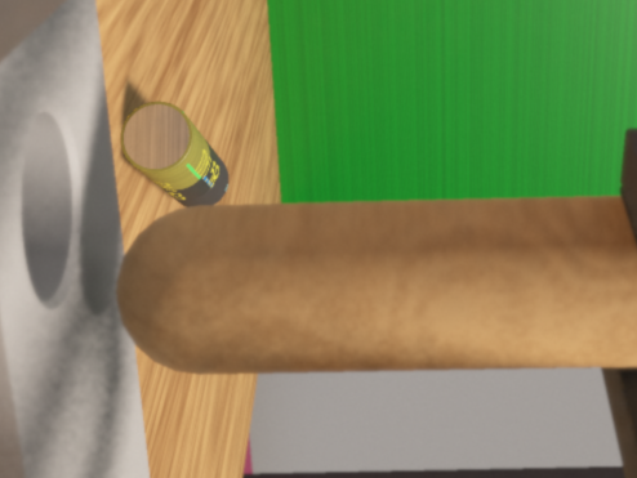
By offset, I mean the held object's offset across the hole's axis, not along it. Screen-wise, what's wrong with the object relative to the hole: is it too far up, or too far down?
It's too far down on the screen.
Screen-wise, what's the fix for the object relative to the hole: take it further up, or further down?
Take it further up on the screen.
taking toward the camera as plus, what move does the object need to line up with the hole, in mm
+15.2 mm
